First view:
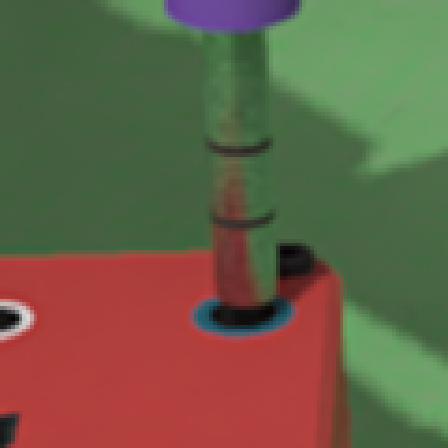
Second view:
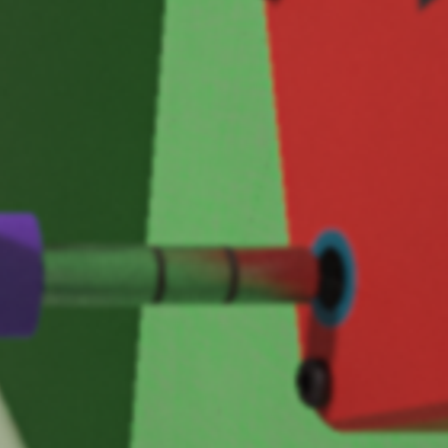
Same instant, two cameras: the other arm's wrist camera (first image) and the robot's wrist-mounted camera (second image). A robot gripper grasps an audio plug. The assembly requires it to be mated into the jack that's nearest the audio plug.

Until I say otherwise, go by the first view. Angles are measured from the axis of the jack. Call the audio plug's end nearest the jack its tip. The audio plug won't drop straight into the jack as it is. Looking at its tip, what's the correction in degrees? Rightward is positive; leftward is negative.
+2°
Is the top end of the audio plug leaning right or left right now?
Right
